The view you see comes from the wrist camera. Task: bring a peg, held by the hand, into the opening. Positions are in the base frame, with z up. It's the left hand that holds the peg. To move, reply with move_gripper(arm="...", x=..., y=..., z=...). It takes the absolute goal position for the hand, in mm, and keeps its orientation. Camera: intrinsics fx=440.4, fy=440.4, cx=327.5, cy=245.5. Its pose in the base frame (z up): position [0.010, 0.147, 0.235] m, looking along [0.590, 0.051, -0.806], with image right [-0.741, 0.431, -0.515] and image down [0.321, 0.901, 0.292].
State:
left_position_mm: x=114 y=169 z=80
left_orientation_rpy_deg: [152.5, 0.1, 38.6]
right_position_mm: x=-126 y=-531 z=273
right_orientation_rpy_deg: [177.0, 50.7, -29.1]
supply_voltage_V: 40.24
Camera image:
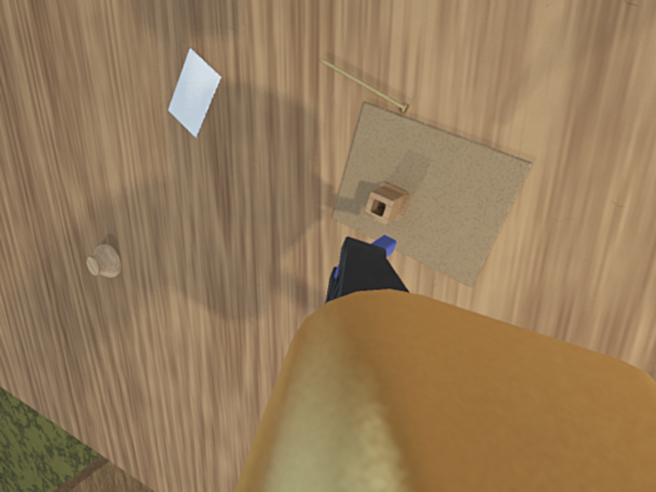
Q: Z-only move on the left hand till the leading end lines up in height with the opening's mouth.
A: move_gripper(arm="left", x=114, y=169, z=53)
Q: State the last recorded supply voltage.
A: 40.24 V
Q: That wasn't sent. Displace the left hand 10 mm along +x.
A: move_gripper(arm="left", x=124, y=169, z=80)
